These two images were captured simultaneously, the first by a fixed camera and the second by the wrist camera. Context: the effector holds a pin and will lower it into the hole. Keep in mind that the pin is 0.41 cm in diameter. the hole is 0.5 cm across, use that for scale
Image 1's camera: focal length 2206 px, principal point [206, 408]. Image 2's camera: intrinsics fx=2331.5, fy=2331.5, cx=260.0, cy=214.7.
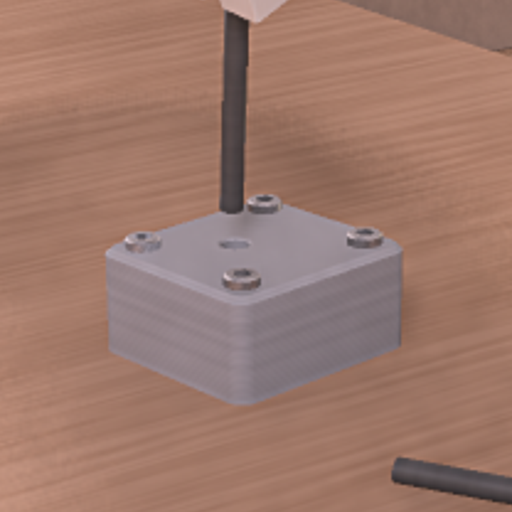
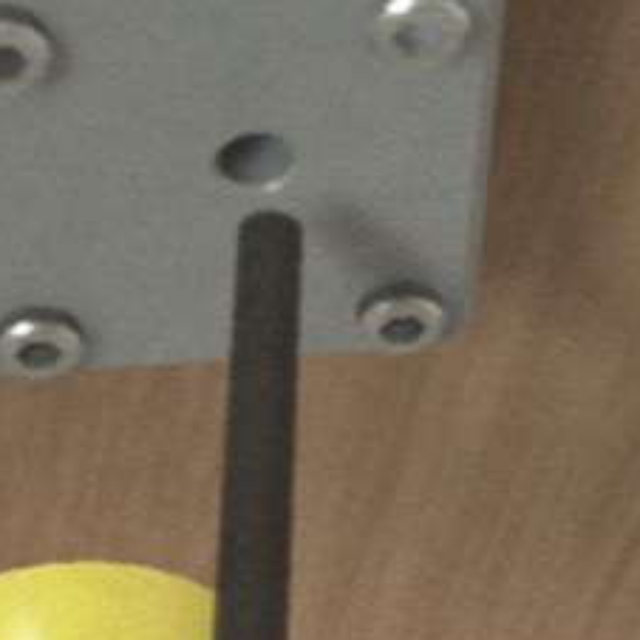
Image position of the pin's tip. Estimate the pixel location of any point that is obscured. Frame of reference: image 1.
[231, 208]
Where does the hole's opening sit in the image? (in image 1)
[235, 243]
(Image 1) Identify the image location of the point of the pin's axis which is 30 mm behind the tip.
[236, 41]
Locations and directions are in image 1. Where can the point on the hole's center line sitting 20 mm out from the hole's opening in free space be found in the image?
[233, 130]
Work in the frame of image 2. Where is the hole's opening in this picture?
[256, 163]
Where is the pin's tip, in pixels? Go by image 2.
[270, 232]
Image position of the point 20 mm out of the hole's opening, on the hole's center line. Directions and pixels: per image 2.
[283, 418]
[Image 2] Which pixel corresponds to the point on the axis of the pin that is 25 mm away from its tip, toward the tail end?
[253, 566]
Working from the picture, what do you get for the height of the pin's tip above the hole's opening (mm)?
6.2 mm
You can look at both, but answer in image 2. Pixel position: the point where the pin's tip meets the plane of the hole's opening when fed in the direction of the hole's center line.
[262, 158]
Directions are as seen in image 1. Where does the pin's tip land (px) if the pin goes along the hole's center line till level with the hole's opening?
[231, 243]
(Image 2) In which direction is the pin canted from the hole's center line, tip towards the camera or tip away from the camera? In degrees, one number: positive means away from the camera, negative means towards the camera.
3
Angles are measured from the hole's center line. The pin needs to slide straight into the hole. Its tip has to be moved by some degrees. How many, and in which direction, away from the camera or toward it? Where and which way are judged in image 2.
3 degrees, toward the camera.
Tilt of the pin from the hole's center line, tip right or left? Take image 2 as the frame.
Right
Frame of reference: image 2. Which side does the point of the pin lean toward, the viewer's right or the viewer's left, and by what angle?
The viewer's right, 7°
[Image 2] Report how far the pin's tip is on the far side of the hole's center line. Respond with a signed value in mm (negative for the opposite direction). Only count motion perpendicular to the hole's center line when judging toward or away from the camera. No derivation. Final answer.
-0.4
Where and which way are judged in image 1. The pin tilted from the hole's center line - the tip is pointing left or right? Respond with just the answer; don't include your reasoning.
Left
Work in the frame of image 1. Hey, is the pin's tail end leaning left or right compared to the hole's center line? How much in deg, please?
Right, 2°
